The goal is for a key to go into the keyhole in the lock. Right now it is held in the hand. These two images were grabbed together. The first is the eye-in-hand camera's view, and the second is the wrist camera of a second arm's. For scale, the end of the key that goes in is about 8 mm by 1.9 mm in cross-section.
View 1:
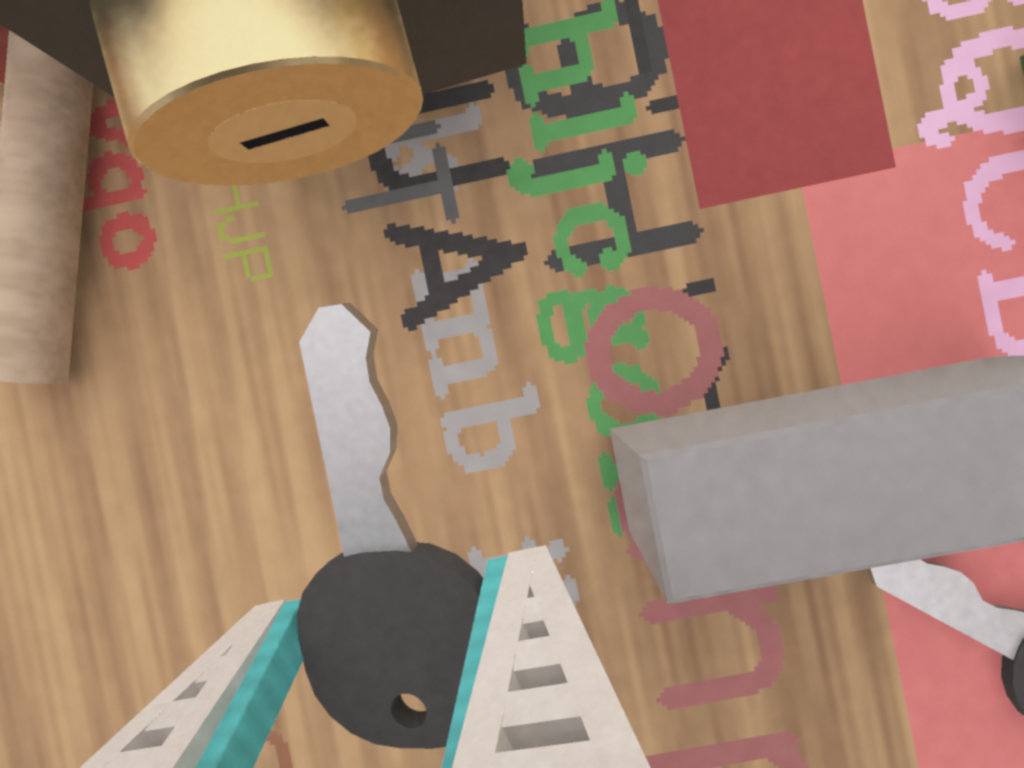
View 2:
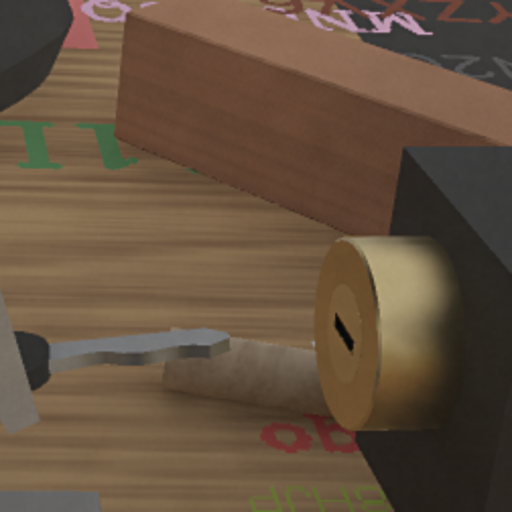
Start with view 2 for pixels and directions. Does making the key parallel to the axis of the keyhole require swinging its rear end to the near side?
Yes
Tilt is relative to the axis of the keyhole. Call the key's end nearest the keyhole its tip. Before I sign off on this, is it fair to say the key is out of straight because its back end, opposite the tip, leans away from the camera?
Yes
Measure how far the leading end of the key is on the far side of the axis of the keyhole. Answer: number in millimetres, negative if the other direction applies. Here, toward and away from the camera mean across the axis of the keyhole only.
0.5
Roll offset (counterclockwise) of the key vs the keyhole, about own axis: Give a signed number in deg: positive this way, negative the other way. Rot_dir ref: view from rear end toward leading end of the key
12
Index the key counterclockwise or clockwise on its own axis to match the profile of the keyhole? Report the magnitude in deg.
12 degrees clockwise
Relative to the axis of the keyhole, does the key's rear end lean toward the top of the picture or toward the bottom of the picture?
Down
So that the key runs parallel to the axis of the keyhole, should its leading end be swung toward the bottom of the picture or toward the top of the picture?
Down
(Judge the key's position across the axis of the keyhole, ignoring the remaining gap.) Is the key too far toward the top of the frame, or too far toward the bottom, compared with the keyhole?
Too far toward the bottom
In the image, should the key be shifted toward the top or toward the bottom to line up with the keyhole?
Toward the top
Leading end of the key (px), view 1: (334, 304)
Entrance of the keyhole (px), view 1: (285, 133)
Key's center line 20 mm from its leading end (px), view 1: (373, 500)
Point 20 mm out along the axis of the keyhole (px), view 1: (340, 335)
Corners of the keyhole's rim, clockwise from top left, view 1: (238, 142), (323, 117), (330, 125), (248, 149)
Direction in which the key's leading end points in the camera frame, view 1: [-0.16, -0.97, -0.17]
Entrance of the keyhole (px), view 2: (344, 333)
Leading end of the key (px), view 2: (228, 341)
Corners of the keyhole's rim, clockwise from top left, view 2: (336, 312), (354, 341), (352, 355), (334, 325)
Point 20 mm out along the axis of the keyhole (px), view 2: (207, 336)
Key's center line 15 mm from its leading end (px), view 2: (122, 352)
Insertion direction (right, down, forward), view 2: [0.98, 0.01, 0.19]
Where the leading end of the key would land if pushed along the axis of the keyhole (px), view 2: (343, 339)
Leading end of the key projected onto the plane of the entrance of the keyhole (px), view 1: (288, 136)
